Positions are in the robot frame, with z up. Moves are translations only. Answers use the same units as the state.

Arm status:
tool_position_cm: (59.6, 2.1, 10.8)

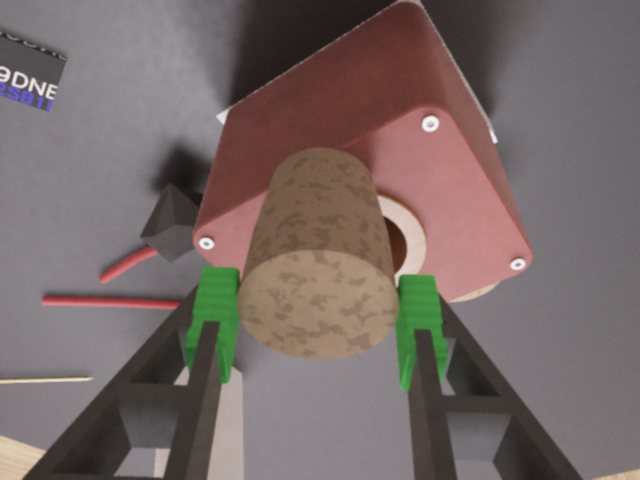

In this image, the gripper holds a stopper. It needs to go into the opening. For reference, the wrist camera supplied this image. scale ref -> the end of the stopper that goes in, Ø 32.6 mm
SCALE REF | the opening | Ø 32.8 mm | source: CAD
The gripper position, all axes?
(59.6, 2.1, 10.8)
